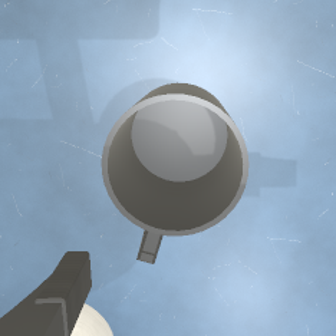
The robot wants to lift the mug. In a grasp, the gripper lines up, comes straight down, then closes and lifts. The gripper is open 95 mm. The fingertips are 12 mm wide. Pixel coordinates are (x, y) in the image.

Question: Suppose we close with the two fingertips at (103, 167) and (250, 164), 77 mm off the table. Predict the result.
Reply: It's held firmly, and lifts cleanly.
